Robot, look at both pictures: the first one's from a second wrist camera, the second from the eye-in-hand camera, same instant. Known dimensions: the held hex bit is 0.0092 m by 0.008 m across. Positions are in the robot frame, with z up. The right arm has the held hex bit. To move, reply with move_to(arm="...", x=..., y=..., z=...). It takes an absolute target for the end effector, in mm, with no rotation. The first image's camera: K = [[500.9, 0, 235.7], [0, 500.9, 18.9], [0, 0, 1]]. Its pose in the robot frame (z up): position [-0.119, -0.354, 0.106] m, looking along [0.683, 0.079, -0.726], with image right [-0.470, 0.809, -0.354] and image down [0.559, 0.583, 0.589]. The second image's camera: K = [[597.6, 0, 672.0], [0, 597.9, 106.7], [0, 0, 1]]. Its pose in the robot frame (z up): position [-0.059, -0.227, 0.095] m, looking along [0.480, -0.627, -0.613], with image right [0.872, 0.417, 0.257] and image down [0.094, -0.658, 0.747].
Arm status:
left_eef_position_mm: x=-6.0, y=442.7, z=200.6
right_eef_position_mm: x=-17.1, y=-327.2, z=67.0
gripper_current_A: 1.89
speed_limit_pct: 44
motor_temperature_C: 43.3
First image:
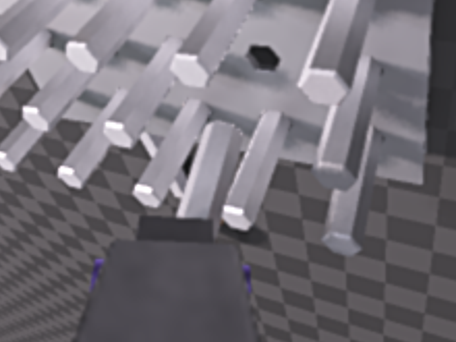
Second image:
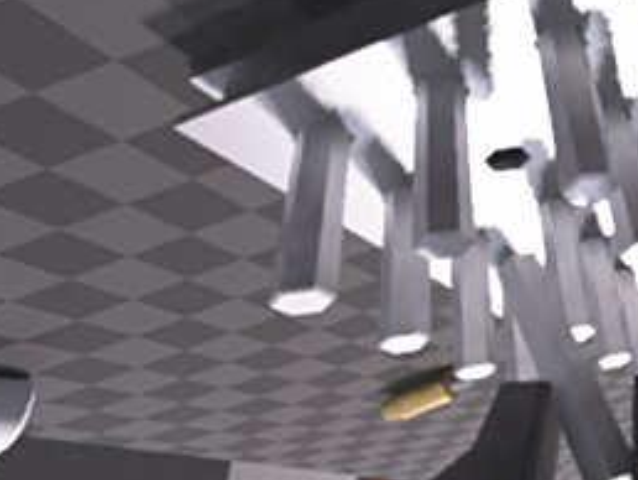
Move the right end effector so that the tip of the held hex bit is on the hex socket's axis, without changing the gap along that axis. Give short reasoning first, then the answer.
Now at x=-17.1, y=-327.2, z=67.0
Move by x=0.0, y=0.8, z=0.0
x: -17.1 + 0.0 = -17.1
y: -327.2 + 0.8 = -326.4
z: 67.0 + 0.0 = 67.0
=> move_to(arm="right", x=-17.1, y=-326.4, z=67.0)
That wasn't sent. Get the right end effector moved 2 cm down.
move_to(arm="right", x=-17.1, y=-327.2, z=47.0)
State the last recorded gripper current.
1.89 A
